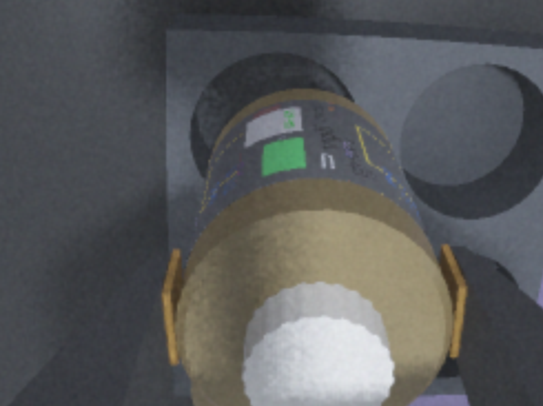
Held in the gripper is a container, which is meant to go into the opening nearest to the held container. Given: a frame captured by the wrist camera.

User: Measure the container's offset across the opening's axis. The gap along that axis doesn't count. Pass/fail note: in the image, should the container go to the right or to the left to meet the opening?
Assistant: To the left
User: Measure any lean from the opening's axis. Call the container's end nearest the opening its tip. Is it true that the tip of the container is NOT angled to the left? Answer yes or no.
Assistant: yes
